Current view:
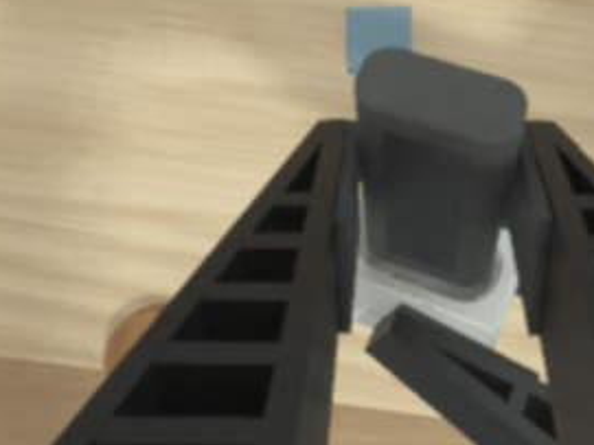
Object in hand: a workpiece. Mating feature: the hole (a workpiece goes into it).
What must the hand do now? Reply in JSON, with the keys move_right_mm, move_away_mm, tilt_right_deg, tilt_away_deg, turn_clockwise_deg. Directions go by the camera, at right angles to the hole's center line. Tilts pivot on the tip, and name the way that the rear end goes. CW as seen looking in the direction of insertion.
{"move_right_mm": 0.1, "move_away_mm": 0.1, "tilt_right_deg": 0, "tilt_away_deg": 0, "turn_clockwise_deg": 2}

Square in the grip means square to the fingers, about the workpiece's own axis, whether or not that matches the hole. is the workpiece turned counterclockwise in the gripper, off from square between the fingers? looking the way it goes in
no

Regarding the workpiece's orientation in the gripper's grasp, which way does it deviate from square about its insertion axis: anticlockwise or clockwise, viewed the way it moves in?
Clockwise

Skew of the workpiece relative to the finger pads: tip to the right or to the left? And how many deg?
0°
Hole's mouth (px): (429, 252)
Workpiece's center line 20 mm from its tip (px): (433, 194)
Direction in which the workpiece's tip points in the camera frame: [0.00, 0.50, 0.87]
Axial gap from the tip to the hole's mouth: 1.8 mm
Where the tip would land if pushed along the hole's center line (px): (429, 252)
